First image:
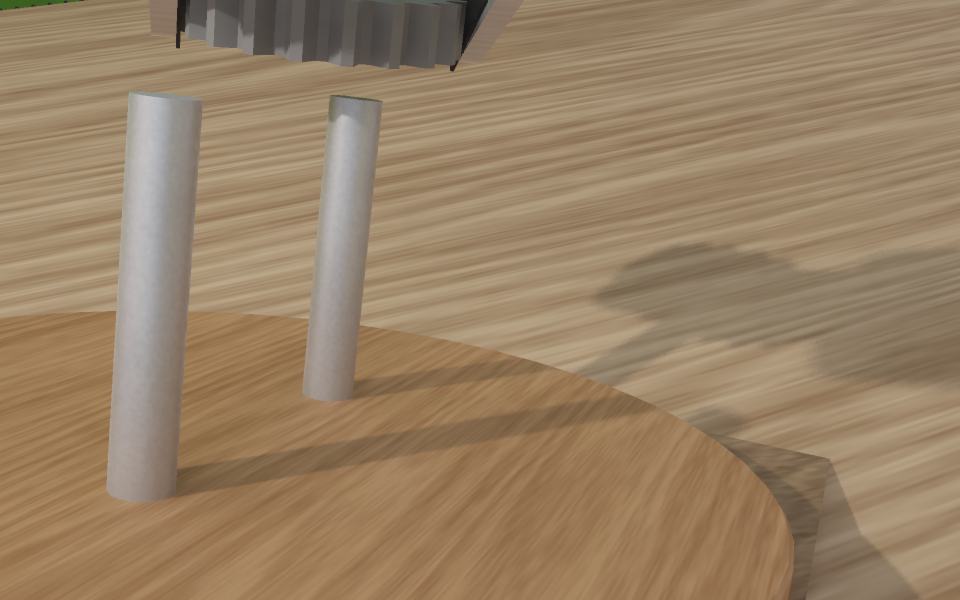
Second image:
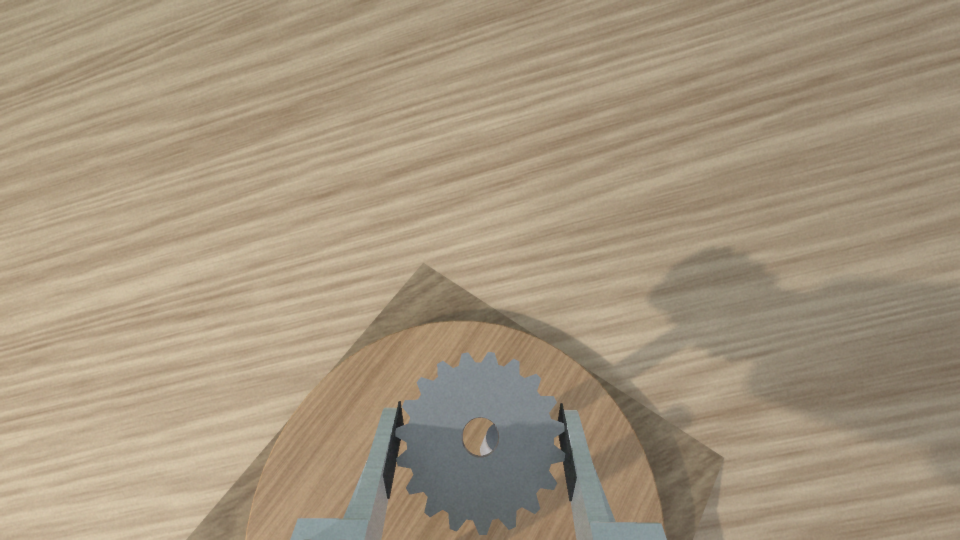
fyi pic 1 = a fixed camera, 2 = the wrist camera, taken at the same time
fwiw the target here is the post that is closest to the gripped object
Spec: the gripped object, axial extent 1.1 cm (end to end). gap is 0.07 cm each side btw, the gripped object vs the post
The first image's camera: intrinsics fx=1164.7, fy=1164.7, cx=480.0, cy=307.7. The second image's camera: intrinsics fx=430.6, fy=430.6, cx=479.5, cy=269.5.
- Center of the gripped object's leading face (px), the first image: (322, 43)
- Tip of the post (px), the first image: (356, 98)
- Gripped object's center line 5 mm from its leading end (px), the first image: (324, 16)
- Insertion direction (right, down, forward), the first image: [-0.12, 0.97, 0.21]
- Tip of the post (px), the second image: (500, 437)
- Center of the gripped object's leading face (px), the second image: (480, 436)
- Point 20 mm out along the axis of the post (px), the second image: (505, 430)
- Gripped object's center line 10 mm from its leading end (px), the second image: (480, 437)
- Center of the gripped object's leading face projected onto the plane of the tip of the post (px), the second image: (479, 439)
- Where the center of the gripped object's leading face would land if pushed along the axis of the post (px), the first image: (318, 94)
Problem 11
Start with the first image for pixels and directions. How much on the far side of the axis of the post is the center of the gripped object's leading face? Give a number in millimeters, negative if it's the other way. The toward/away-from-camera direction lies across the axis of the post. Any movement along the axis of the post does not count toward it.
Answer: -1.7
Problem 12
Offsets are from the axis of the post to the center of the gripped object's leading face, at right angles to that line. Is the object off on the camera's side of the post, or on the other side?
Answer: the camera's side
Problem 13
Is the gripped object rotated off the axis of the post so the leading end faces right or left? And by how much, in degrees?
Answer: Right, 1.0 degrees
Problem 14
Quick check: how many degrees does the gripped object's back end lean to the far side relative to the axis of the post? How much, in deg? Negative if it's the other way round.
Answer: -7.0
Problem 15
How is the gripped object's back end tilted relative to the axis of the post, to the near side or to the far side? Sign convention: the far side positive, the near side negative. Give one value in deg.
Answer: -7.0
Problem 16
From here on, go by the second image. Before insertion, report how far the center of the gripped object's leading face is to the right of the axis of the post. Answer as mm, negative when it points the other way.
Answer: -7.4
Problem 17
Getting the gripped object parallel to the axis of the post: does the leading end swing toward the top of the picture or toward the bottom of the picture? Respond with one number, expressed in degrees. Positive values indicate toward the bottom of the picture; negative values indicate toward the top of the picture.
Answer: 6.8
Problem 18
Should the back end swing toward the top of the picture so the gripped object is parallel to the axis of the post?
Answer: Yes
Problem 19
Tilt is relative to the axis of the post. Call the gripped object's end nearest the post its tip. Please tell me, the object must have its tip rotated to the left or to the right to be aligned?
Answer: To the left.
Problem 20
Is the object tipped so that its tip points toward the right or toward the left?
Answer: Its tip points toward the right.
